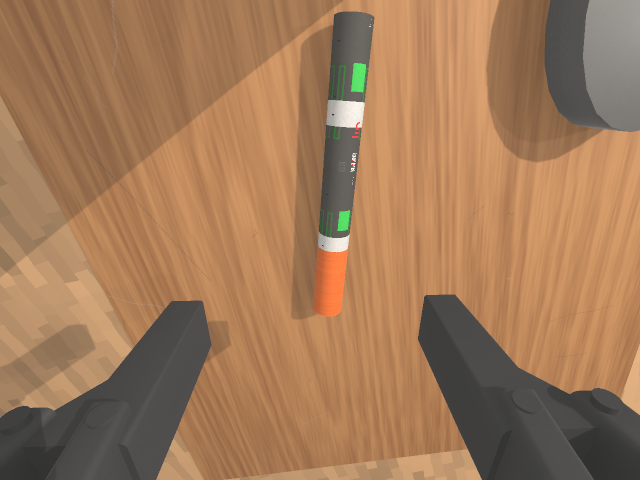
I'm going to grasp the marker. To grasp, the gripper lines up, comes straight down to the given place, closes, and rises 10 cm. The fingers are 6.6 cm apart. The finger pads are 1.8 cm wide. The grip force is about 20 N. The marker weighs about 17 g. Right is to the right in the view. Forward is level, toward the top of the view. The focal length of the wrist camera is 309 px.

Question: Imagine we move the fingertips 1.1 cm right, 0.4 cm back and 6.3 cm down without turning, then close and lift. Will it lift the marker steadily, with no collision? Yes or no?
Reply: No
